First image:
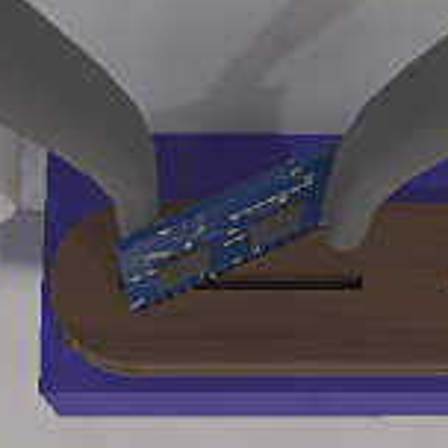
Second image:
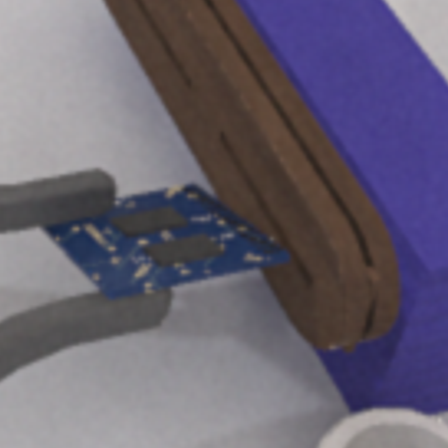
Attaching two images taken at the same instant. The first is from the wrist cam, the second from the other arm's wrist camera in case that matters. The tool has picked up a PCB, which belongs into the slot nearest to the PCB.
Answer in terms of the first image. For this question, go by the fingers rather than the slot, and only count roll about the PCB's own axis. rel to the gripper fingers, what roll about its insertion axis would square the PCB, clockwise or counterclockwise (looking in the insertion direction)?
clockwise
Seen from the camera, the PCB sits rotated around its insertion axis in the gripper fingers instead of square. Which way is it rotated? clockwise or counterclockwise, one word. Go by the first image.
counterclockwise
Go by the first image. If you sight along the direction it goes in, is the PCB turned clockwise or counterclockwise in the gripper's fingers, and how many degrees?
Counterclockwise, 26 degrees
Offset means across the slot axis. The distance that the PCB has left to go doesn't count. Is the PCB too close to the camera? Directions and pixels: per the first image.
No.
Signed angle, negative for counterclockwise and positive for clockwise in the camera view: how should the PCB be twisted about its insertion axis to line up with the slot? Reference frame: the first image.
26°
